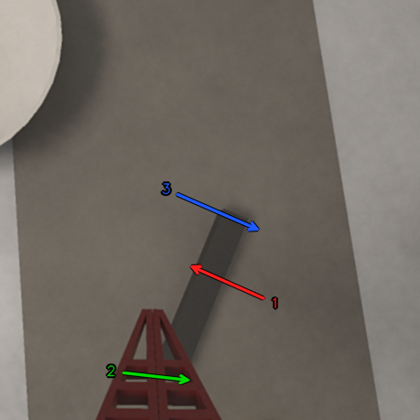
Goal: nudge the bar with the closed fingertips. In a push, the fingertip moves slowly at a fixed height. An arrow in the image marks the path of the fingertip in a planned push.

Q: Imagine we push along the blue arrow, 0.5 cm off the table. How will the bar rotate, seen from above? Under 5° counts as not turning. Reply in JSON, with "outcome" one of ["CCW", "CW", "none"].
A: {"outcome": "CW"}
